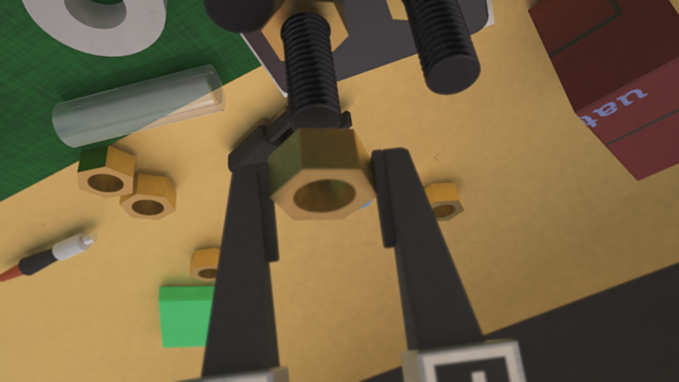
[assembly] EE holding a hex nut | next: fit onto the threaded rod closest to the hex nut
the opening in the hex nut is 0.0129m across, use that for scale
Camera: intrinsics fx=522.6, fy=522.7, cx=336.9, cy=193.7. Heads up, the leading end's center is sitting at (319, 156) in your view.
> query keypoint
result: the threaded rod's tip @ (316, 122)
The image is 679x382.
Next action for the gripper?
It's lined up and straight, so guide it straight on.
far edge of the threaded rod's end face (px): (318, 138)
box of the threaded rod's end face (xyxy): [290, 105, 341, 138]
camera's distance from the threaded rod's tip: 11.8 cm
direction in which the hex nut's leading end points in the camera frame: [-0.11, -0.84, 0.52]
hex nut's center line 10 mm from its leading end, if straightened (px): (324, 195)
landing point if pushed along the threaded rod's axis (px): (316, 122)
